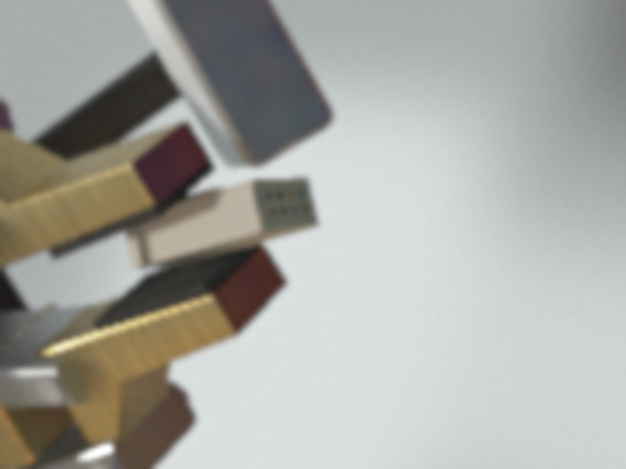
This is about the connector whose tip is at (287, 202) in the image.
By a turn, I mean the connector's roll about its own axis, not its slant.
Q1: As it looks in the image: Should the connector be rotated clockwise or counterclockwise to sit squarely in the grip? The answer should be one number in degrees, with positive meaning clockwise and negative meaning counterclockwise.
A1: -26
